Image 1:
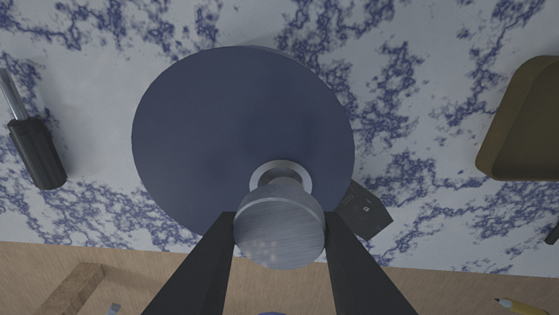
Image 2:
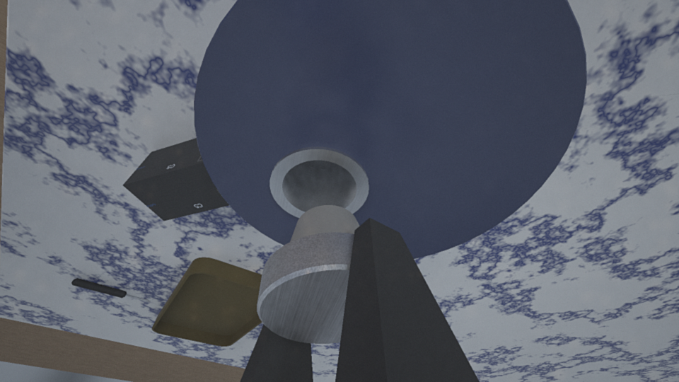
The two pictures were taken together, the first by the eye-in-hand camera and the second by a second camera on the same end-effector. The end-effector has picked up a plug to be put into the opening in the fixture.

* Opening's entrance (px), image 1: (280, 187)
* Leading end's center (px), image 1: (285, 194)
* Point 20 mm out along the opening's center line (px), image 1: (280, 205)
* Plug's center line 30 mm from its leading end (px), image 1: (279, 228)
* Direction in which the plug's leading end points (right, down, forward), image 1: [0.12, -0.43, 0.89]
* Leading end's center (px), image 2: (327, 228)
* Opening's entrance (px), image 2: (319, 190)
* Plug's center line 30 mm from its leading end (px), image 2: (331, 292)
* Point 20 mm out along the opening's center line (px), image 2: (316, 224)
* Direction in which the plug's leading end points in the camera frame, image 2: [-0.08, -0.62, 0.78]
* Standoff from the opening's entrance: 17.2 mm
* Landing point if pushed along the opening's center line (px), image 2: (328, 199)
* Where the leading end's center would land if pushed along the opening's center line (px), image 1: (284, 179)

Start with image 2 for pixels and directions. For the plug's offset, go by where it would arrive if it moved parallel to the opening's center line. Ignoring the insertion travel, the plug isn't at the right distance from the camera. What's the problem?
It's too far from the camera.

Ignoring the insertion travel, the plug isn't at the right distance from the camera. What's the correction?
Bring it closer to the camera.

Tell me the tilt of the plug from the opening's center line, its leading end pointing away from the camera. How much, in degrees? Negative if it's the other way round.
+5

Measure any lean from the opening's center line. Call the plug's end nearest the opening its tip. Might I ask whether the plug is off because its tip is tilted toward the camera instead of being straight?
No

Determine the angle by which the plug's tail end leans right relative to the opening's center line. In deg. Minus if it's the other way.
+4

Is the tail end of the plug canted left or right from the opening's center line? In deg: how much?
Right, 4°

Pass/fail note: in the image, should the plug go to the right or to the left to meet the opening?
To the left

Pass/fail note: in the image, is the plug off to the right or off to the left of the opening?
Off to the right

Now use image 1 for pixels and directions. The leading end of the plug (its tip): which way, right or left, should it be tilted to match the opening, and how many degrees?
Left, 7°

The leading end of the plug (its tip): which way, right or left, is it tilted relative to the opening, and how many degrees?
Right, 7°
